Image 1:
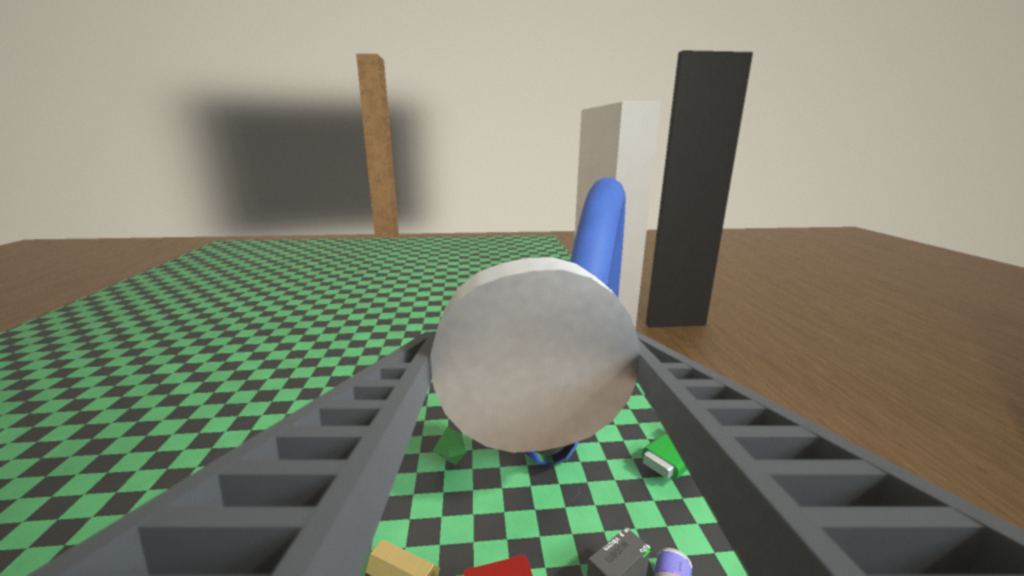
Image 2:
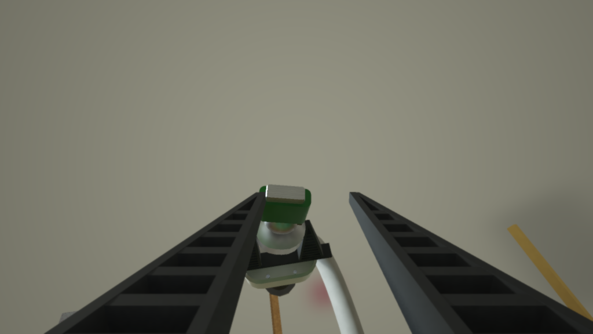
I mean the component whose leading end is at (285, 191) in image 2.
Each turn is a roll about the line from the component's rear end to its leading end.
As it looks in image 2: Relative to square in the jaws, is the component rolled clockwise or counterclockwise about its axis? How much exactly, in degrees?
clockwise, 11°
